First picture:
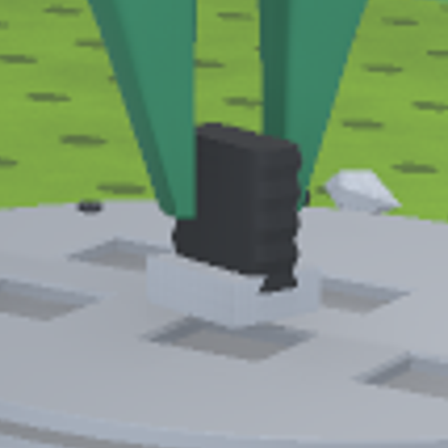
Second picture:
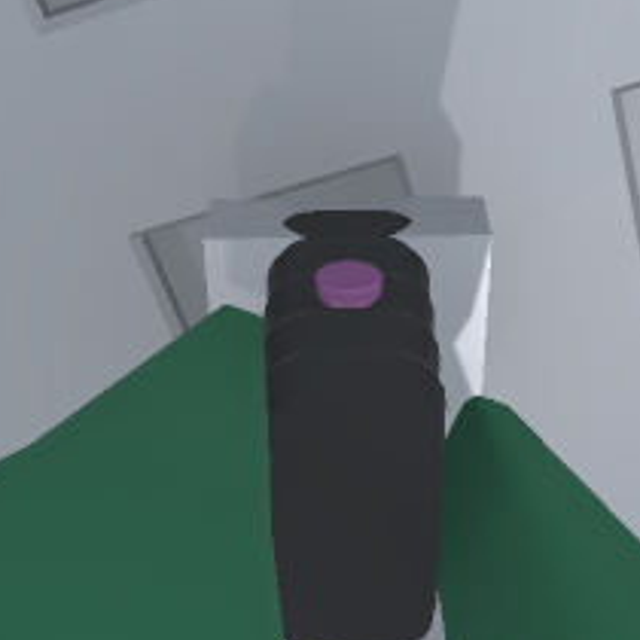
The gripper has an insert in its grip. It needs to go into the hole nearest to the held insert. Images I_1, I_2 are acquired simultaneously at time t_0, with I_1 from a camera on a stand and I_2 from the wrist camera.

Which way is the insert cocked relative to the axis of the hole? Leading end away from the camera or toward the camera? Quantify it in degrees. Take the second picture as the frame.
0°
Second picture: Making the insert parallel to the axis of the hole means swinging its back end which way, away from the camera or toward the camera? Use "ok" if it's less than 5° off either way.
ok
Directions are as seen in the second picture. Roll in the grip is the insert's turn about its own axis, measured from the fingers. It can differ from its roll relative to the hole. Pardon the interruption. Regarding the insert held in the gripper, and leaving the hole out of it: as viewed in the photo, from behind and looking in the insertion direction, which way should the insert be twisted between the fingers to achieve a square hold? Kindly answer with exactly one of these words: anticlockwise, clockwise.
clockwise
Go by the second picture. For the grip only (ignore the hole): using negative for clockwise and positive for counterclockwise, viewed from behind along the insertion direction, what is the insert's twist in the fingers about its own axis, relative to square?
24°
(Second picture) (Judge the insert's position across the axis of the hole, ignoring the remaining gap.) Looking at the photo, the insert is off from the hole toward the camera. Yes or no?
Yes
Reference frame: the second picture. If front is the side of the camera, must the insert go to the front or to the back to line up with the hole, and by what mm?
To the back, 3.2 mm.
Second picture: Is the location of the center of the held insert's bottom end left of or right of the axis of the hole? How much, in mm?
right, 4.1 mm
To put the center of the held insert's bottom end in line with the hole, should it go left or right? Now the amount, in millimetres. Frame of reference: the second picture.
left, 4.1 mm
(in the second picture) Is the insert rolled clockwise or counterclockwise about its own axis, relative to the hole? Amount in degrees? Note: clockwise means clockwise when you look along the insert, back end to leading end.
clockwise, 17°
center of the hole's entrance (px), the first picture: (228, 335)
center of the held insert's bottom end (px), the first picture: (233, 307)
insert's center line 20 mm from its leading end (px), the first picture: (236, 209)
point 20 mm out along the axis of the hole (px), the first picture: (231, 238)
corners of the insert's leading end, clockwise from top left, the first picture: (150, 303), (232, 287), (315, 311), (233, 328)
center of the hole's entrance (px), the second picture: (306, 317)
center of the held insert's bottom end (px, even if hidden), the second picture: (347, 312)
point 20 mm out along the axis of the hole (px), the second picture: (303, 425)
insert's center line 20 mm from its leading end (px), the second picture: (350, 425)
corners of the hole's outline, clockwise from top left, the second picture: (139, 241), (394, 165), (460, 387), (231, 447)
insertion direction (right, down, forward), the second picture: [0.00, -0.60, 0.80]
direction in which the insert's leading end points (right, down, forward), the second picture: [0.00, -0.60, 0.80]
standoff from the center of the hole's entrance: 4.6 mm
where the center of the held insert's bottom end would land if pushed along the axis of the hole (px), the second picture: (347, 290)
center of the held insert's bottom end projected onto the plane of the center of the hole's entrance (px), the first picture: (232, 329)
